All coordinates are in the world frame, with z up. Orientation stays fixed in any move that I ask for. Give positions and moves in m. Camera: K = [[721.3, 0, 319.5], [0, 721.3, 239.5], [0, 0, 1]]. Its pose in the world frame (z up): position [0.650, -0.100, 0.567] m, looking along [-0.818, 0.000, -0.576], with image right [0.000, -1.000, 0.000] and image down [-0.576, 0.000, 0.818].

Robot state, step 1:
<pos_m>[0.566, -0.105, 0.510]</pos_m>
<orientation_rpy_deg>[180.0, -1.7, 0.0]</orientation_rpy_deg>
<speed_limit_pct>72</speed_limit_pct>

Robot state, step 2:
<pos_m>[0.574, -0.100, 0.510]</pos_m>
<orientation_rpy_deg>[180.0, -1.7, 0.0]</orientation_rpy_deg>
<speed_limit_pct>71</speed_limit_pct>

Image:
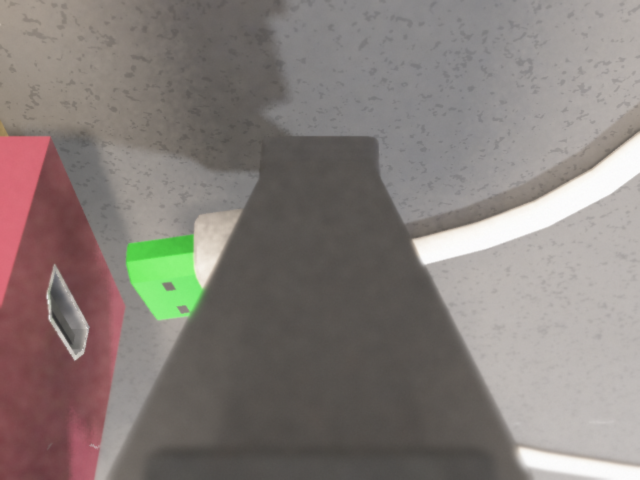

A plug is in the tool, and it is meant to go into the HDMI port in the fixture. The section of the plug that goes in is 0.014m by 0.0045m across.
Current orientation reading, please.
[180.0, -1.7, 0.0]

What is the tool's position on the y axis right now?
-0.100

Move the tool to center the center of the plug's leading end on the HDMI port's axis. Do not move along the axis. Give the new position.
[0.574, -0.100, 0.515]

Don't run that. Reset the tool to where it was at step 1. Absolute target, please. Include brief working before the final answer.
Now at [0.574, -0.100, 0.510]
Move by [-0.008, -0.005, 0.000]
x: 0.574 - 0.008 = 0.566
y: -0.100 - 0.005 = -0.105
z: 0.510 + 0.000 = 0.510
Answer: [0.566, -0.105, 0.510]
